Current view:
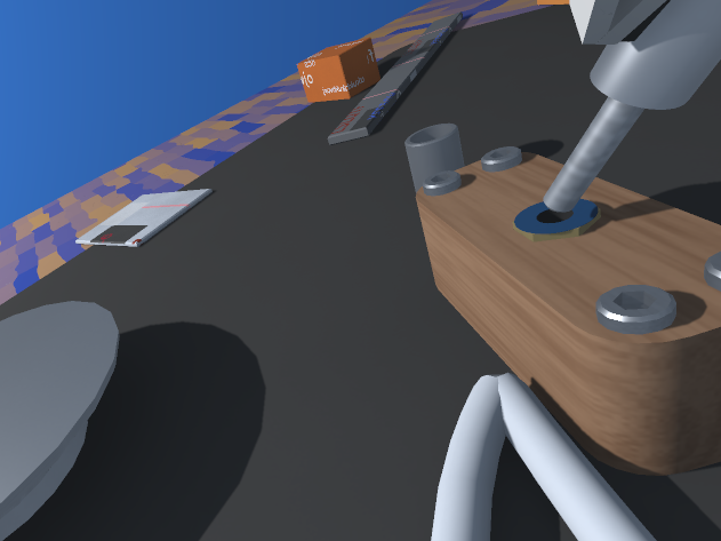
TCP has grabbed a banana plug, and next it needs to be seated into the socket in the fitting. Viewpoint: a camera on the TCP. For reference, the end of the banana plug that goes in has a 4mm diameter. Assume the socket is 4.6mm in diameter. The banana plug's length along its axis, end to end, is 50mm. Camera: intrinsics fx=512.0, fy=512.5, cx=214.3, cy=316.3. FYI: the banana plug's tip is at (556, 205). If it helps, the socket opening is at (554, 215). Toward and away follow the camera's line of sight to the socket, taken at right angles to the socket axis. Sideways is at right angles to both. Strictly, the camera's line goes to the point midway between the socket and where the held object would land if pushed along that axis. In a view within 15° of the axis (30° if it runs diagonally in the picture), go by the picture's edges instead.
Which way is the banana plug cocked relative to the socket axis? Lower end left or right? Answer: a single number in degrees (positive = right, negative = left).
-29
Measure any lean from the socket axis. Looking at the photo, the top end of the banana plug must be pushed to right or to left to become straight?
left
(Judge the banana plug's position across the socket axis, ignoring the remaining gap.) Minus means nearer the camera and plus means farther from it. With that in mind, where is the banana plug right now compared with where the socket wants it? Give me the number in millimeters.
-3 mm
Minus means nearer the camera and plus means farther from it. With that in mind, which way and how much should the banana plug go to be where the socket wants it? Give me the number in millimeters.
+3 mm
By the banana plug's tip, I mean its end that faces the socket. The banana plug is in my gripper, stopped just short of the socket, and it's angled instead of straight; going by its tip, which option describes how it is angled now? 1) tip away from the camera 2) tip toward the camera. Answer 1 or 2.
1
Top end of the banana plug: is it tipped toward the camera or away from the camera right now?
toward
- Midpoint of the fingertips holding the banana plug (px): (674, 22)
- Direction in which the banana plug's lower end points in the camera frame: [0.02, 0.59, 0.81]
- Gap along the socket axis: 3 mm
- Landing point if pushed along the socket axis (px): (557, 223)
